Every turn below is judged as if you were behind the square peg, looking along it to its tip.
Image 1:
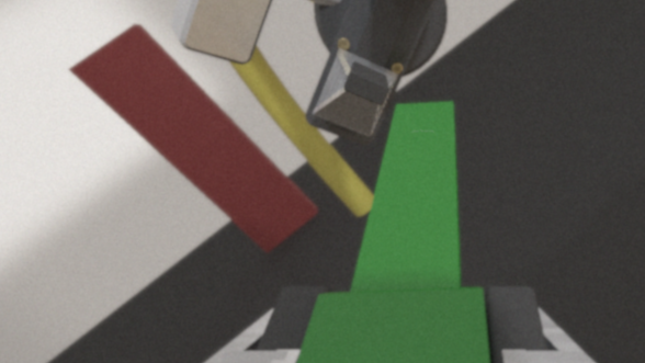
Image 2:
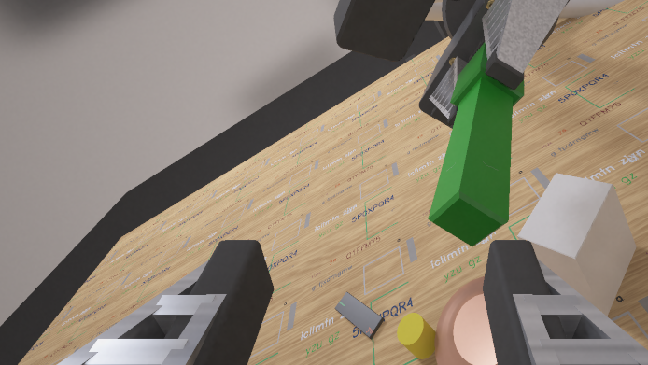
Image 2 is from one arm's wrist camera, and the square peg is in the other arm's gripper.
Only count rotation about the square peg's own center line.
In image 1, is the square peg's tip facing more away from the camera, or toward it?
away
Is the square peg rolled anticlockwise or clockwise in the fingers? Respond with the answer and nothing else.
anticlockwise
